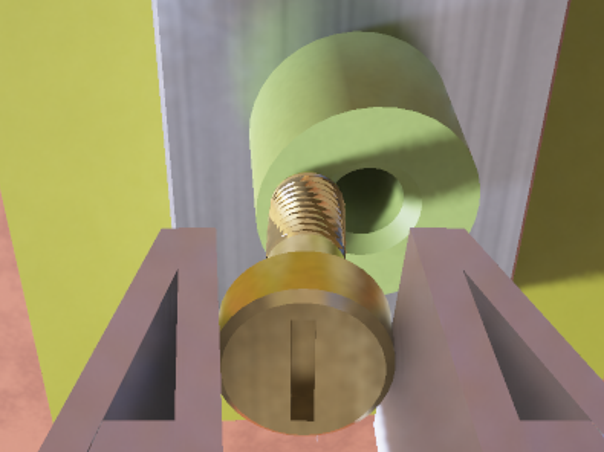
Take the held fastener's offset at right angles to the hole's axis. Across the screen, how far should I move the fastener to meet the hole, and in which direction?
4.6 mm to the right
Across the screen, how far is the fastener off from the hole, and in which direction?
4.6 mm to the left
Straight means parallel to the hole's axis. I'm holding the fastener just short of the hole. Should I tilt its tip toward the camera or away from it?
Toward the camera.
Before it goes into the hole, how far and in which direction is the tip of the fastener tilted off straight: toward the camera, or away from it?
7° away from the camera
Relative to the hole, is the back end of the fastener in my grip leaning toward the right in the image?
No
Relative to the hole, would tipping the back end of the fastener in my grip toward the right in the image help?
Yes
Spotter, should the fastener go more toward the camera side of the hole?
No
